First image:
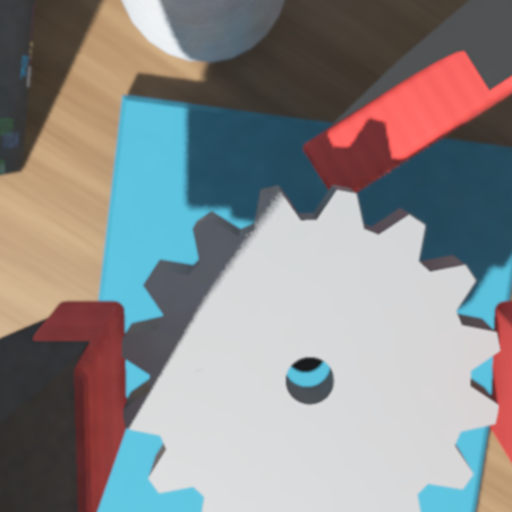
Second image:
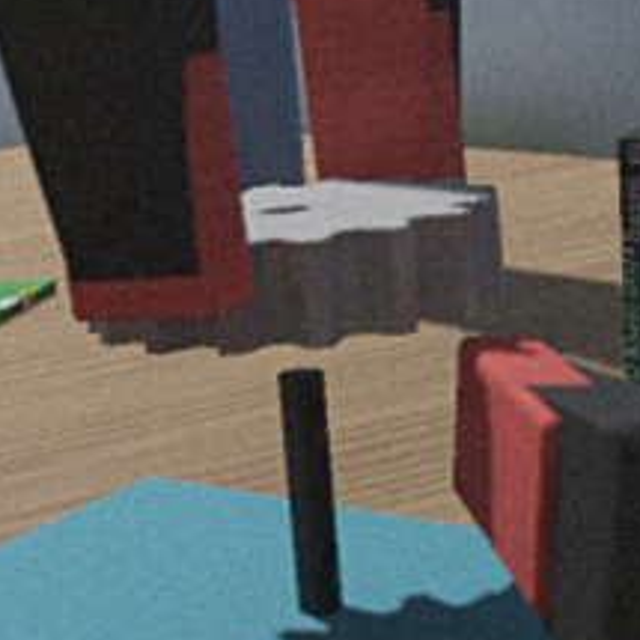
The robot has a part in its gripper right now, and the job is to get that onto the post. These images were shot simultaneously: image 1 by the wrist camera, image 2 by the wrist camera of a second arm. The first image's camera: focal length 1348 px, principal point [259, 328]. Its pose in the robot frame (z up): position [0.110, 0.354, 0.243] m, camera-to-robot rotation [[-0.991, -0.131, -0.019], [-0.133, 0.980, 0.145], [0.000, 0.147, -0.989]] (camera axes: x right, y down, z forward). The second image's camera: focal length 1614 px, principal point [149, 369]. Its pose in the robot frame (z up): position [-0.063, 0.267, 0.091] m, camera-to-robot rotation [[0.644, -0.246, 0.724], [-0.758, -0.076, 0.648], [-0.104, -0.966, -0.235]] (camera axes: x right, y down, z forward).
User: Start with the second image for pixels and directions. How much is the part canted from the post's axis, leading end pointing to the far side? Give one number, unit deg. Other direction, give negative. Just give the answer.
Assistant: -1

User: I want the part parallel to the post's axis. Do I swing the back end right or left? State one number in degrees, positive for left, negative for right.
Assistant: -1

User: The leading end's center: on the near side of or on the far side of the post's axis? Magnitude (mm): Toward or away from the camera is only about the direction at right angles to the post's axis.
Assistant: 0 mm
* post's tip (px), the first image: [305, 353]
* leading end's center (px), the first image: [307, 363]
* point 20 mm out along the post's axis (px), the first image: [310, 377]
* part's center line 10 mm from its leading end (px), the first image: [309, 377]
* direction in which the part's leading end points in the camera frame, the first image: [0.00, -0.16, 0.99]
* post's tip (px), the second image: [300, 373]
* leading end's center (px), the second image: [294, 306]
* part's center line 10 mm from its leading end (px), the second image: [286, 228]
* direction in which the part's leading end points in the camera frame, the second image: [0.12, 0.97, 0.22]
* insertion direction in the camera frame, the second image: [0.10, 0.97, 0.23]
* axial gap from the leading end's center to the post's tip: 9 mm
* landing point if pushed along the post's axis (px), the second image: [300, 373]
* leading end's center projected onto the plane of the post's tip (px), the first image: [305, 353]
